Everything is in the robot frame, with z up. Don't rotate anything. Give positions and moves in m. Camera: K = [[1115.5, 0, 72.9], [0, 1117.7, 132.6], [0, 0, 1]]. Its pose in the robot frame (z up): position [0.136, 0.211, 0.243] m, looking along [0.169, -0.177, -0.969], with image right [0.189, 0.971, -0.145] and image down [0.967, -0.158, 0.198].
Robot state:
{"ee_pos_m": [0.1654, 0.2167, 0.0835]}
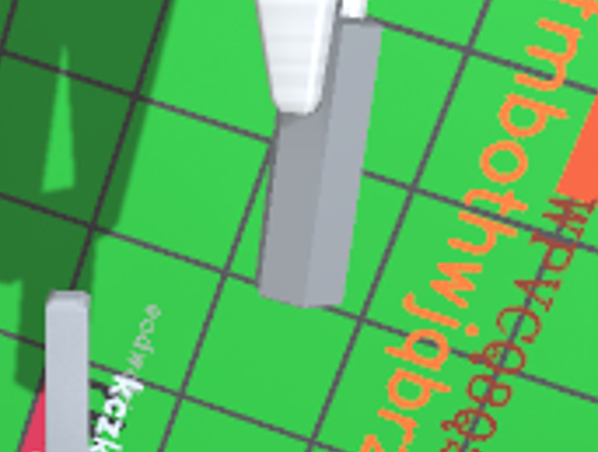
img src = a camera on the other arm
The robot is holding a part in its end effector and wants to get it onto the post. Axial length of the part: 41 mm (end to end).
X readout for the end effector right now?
0.1654
